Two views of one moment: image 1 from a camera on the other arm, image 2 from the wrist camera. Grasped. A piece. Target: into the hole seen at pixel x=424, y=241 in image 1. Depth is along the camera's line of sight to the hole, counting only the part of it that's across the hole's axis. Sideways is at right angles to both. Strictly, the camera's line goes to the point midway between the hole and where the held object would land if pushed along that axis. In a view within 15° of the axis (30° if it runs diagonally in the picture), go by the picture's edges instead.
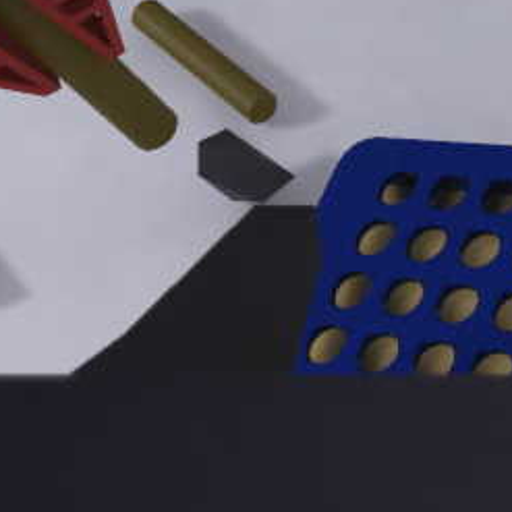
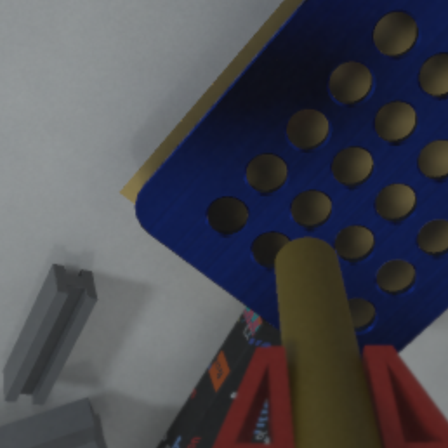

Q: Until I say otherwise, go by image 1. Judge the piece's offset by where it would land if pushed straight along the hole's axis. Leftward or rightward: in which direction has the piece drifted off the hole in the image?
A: Leftward
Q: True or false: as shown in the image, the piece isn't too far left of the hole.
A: False
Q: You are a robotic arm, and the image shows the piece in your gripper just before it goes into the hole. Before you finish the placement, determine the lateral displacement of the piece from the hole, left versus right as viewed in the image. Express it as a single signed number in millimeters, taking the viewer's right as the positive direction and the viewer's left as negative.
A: -25.6 mm
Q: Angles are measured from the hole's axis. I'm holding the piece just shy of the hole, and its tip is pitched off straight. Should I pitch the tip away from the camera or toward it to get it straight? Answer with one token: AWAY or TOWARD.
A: TOWARD
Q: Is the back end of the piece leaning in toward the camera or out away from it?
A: toward
